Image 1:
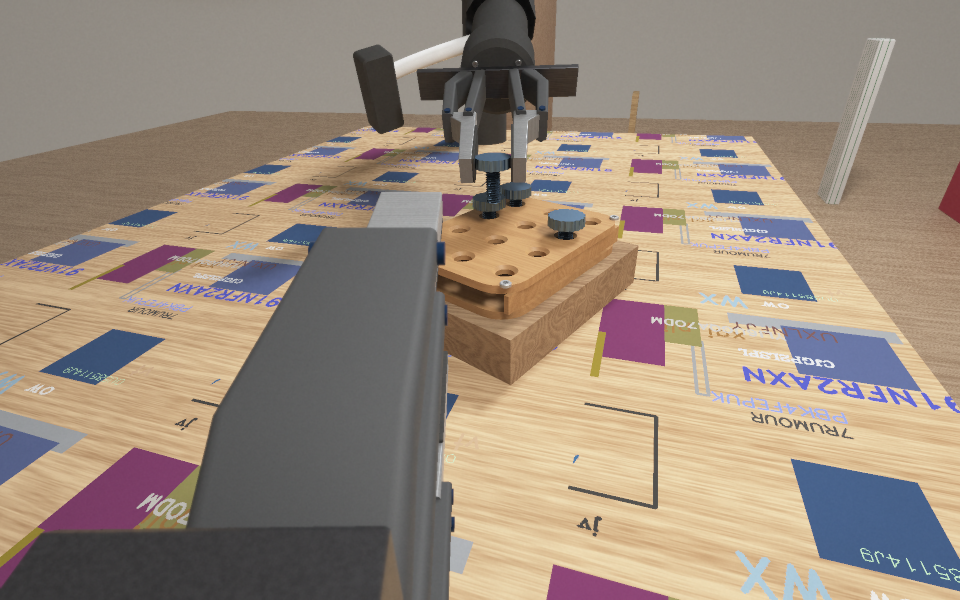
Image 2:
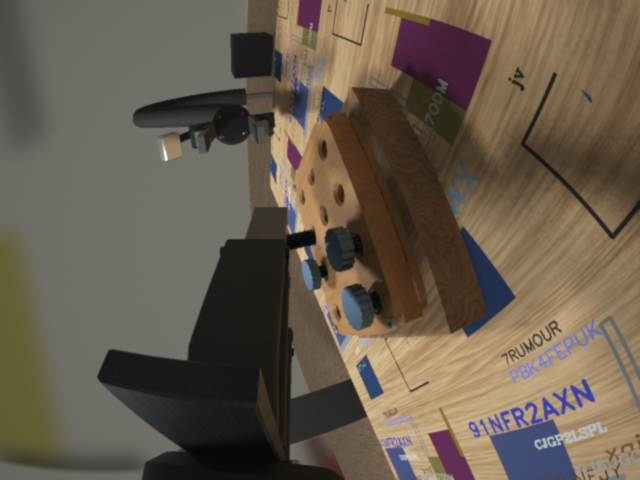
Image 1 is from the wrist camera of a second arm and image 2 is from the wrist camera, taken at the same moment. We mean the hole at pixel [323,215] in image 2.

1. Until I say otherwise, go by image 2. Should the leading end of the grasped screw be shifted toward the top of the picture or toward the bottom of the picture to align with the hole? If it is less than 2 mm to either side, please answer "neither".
Up
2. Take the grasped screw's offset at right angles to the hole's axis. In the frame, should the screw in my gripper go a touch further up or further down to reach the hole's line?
up
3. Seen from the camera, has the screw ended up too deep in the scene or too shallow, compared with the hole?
Too shallow
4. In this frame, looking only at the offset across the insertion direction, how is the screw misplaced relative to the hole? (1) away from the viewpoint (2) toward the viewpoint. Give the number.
2
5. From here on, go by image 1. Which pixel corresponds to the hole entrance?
[496, 239]
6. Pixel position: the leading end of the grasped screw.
[493, 202]
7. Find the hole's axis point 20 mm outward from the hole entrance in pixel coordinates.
[495, 210]
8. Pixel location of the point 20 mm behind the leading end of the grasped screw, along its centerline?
[493, 172]
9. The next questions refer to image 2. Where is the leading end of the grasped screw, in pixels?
[313, 237]
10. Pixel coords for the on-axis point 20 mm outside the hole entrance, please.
[295, 220]
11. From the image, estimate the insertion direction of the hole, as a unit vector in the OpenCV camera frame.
[0.94, -0.20, 0.29]
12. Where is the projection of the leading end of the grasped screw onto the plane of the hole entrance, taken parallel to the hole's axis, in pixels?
[339, 231]
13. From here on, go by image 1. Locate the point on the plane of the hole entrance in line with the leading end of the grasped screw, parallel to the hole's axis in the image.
[494, 225]
